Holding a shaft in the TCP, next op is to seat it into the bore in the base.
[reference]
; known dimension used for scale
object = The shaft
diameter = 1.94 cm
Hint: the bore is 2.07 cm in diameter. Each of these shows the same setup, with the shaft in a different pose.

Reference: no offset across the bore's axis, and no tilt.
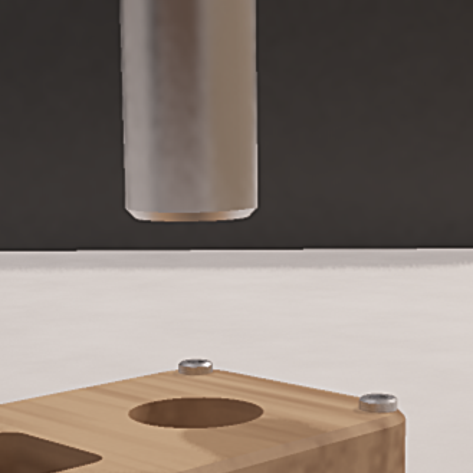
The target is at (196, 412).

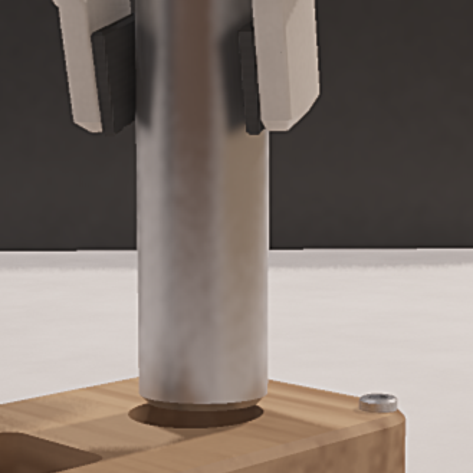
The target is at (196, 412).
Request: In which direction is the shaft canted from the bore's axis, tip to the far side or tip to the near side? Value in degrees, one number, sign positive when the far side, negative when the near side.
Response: -3

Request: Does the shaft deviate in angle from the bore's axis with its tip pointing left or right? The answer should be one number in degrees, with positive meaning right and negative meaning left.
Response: -1

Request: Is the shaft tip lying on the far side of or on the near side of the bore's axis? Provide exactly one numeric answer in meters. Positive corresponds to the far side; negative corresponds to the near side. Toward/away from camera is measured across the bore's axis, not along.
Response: -0.0018
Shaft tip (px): (203, 400)

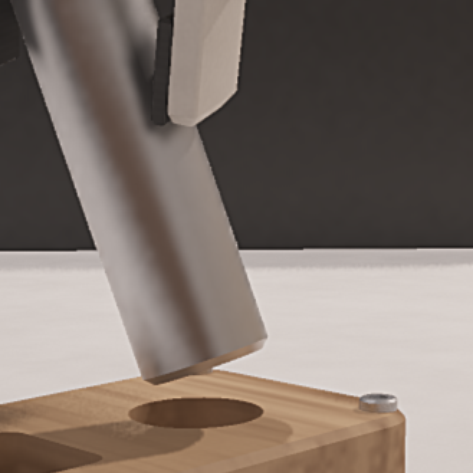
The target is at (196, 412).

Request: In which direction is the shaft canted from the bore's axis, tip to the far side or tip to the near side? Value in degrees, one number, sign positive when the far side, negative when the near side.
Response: -9

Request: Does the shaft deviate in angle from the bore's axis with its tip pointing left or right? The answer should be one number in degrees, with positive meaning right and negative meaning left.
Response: 18

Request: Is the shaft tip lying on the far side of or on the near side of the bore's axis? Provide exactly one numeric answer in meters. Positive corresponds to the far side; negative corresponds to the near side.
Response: -0.0066
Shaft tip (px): (208, 366)

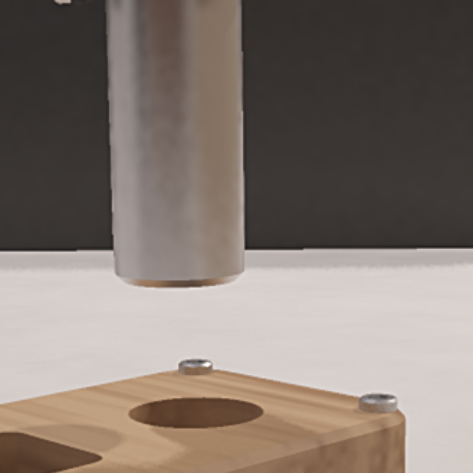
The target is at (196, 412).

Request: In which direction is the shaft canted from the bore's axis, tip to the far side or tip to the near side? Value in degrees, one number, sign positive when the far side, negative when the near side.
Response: 0

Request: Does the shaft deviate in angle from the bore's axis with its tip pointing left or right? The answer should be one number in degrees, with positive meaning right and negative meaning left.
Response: 0

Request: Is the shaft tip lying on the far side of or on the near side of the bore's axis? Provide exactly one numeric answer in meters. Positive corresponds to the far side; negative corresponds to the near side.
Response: 0.0007
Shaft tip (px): (179, 280)

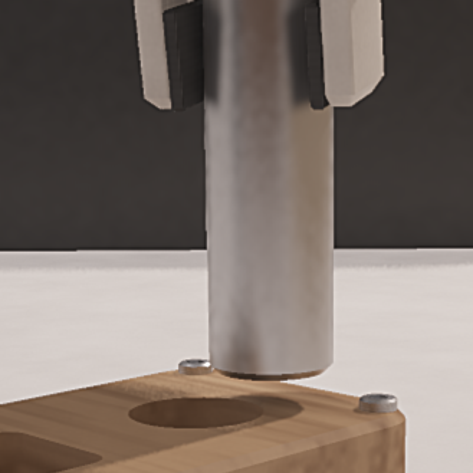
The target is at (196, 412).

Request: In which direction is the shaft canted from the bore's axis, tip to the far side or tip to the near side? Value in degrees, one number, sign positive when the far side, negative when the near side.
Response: 0

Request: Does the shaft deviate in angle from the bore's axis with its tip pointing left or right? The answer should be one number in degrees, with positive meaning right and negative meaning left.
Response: 0

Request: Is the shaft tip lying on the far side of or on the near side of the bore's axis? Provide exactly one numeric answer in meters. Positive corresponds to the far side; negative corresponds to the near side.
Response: 0.0067
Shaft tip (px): (271, 370)

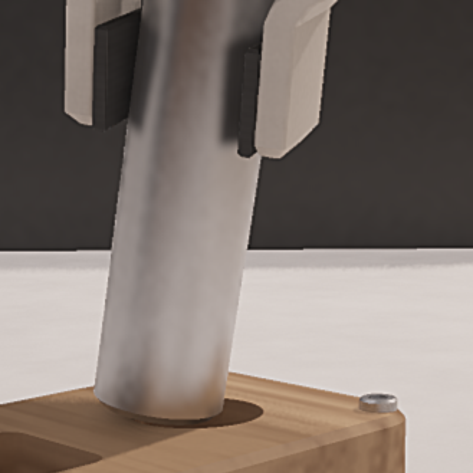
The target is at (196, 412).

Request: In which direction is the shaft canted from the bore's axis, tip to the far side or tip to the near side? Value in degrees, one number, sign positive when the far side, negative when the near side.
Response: 3

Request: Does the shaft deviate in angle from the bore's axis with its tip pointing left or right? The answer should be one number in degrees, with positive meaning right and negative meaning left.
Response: -9

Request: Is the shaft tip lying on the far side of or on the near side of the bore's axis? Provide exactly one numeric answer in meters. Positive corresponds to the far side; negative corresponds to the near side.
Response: -0.0030
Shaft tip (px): (157, 407)

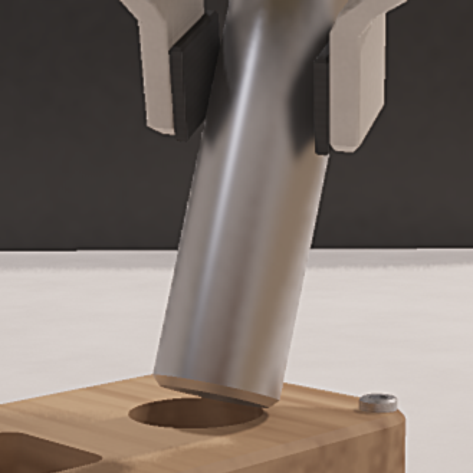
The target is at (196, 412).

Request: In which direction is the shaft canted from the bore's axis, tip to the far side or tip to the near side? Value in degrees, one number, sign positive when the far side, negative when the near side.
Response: -16

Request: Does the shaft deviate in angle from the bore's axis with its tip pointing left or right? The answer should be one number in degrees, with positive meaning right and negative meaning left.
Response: -13

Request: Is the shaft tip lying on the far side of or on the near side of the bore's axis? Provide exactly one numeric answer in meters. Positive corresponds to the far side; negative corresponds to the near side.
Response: -0.0031
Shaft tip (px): (214, 396)
